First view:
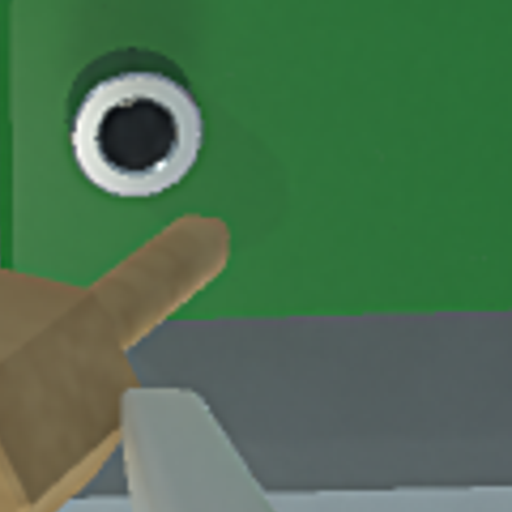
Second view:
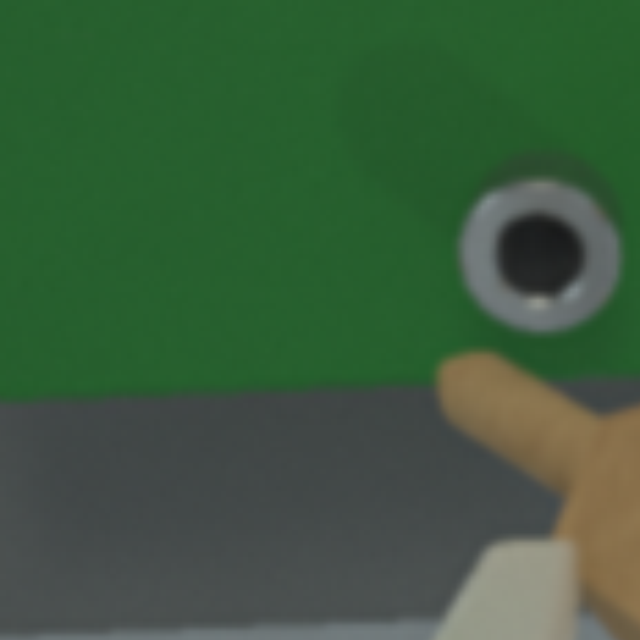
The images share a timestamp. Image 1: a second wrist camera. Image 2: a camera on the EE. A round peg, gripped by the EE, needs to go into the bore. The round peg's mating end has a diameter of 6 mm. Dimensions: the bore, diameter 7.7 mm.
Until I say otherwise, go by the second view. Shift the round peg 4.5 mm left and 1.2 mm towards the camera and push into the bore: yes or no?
No. That move goes the wrong way. Swing the round peg's tail end 32 degrees left and 12 degrees away from the camera, pivoting on its tip. Shift the round peg 4.5 mm right and 1.2 mm towards the camera. Then slide it straight in.
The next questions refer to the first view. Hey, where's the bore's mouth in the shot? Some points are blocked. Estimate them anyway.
(137, 137)
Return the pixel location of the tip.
(215, 232)
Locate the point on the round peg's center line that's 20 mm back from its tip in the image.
(106, 319)
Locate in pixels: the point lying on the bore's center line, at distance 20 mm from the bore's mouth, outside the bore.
(158, 213)
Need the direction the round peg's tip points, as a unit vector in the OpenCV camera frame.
[0.55, -0.40, 0.73]
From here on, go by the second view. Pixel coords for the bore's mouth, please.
(539, 258)
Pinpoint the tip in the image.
(454, 376)
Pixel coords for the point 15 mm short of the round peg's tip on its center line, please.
(553, 439)
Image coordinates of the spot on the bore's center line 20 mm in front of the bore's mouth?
(520, 351)
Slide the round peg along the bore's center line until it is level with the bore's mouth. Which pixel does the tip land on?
(484, 259)
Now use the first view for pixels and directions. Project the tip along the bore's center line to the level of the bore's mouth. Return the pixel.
(183, 136)
